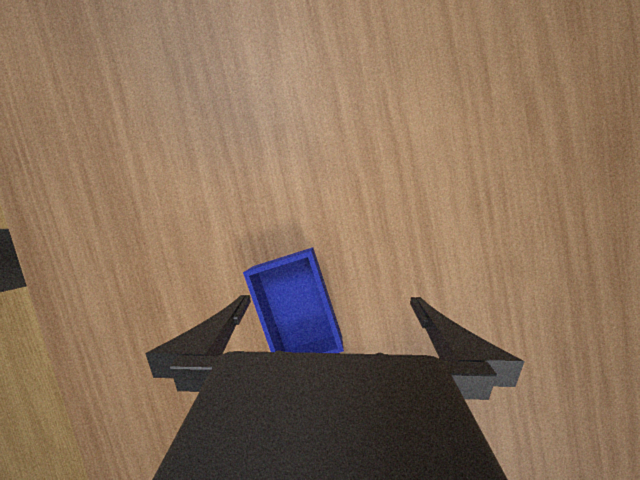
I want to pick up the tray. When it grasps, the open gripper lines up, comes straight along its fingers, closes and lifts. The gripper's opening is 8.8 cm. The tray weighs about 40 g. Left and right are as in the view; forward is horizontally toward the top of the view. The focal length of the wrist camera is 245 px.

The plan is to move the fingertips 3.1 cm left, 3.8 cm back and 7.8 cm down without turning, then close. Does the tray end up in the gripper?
Yes

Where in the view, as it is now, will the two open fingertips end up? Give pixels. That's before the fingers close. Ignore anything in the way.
(245, 310) and (344, 312)

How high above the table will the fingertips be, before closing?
1.7 cm
